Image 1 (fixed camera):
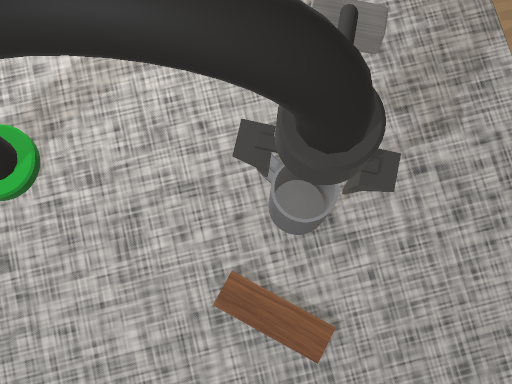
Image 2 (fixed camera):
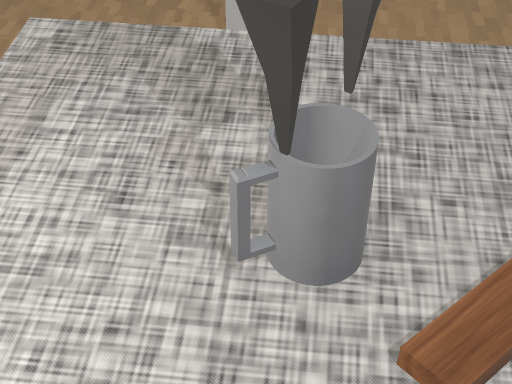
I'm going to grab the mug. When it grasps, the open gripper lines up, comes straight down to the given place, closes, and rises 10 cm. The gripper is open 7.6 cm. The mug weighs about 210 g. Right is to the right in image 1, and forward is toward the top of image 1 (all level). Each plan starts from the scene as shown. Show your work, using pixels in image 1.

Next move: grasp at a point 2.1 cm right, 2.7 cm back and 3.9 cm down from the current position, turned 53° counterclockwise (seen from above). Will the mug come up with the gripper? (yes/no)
Open fingertips: (295, 239) and (348, 193)
Their height above the table: 7.3 cm
Way in: clear.
The fingers overlap it by 3.0 cm from their tips.
They meet a corner or a slope.
That's too steep for friction to hold.
Answer: no

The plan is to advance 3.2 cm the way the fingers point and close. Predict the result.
Open fingertips: (267, 181) and (337, 197)
Their height above the table: 8.0 cm
Way in: clear.
The fingers overlap it by 2.3 cm from their tips.
Width at the pads: 6.7 cm
Once gripped, the pads press on it head-on.
Weight: about 210 g
Center of mass: (296, 194), 0.5 cm horizontally from the middle of where it's gripped
The pads can hold that.
Answer: It's held firmly, and lifts cleanly.

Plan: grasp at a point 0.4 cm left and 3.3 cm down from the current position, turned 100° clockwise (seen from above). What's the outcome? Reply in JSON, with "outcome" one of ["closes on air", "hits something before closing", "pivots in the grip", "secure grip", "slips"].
Open fingertips: (284, 222) and (311, 157)
Their height above the table: 7.9 cm
Way in: clear.
The fingers overlap it by 2.4 cm from their tips.
Width at the pads: 6.7 cm
Once gripped, the pads press on it head-on.
Weight: about 210 g
Center of mass: (296, 194), 0.9 cm horizontally from the middle of where it's gripped
The pads can hold that.
Answer: {"outcome": "secure grip"}
